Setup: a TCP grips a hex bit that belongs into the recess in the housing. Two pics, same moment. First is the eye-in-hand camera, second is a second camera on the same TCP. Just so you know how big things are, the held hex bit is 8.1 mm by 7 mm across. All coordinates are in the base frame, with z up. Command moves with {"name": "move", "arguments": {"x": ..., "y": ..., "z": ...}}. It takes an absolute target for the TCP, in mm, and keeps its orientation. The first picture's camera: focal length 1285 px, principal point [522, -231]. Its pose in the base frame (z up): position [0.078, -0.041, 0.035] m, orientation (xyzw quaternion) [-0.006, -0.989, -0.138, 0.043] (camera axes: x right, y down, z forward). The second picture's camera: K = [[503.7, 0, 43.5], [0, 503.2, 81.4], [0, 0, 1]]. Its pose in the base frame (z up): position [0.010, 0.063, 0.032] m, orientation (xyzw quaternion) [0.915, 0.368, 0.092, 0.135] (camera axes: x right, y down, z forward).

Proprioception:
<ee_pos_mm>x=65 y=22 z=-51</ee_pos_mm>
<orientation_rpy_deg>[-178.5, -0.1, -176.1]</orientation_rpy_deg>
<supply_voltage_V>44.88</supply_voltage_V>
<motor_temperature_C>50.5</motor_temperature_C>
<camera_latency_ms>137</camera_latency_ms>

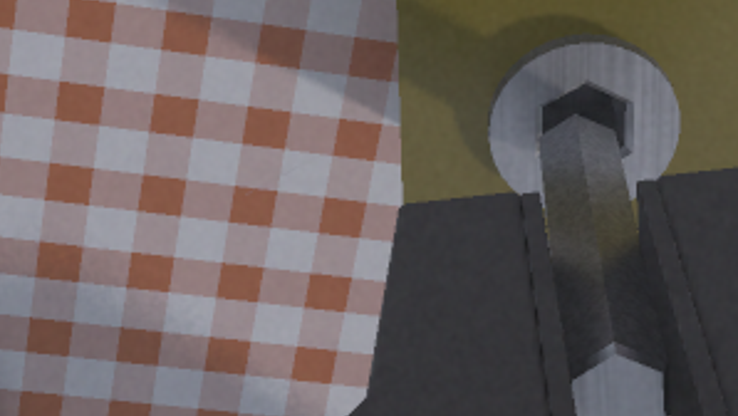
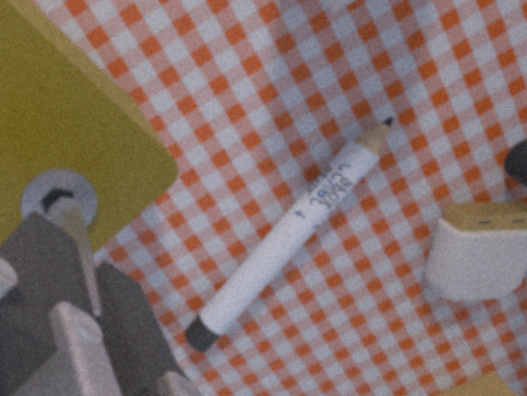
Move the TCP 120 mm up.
{"name": "move", "arguments": {"x": 65, "y": 22, "z": 69}}
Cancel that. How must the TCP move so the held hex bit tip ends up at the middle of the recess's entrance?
{"name": "move", "arguments": {"x": 64, "y": 21, "z": -53}}
